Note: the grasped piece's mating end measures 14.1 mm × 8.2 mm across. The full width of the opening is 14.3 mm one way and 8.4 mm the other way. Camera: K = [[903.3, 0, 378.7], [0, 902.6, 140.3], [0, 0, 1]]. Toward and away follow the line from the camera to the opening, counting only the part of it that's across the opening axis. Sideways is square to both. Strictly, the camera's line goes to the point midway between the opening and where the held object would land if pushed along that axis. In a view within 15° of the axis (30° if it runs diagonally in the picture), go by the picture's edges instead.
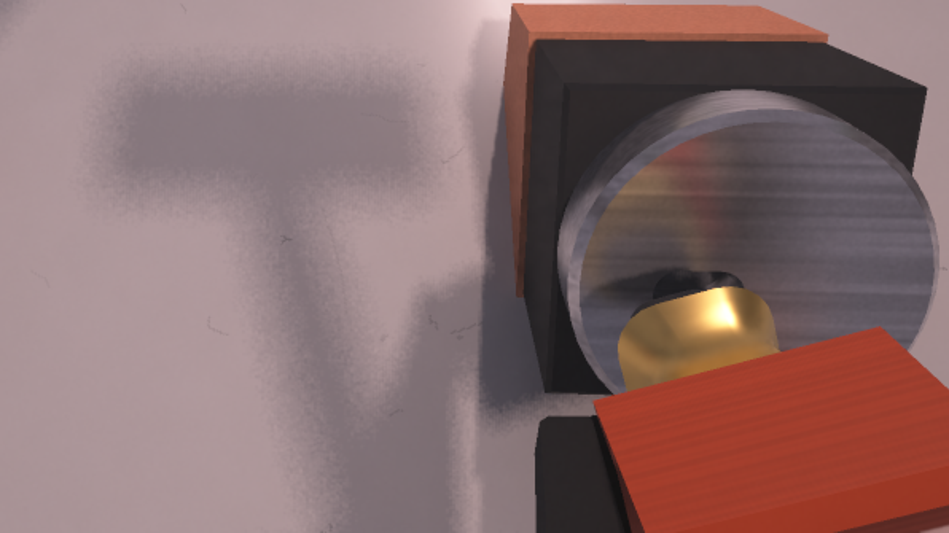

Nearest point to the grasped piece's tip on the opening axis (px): [712, 316]
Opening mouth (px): [698, 295]
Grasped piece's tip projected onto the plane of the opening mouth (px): [662, 296]
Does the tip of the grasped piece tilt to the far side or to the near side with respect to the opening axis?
Near side
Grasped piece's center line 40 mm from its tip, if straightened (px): [768, 492]
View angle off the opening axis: 30°
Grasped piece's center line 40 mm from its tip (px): [789, 494]
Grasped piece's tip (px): [673, 317]
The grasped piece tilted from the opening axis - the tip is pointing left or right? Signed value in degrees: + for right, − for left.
-2
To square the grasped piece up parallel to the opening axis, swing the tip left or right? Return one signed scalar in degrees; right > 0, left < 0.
+2
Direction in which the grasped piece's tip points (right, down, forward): [0.00, -0.29, 0.96]
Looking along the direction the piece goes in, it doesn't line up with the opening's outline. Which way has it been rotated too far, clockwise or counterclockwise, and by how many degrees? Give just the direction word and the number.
counterclockwise 17
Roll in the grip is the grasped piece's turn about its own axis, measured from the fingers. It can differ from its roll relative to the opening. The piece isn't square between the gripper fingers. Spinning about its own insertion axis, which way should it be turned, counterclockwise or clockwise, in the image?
clockwise
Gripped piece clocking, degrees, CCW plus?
+17°
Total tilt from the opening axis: 3°
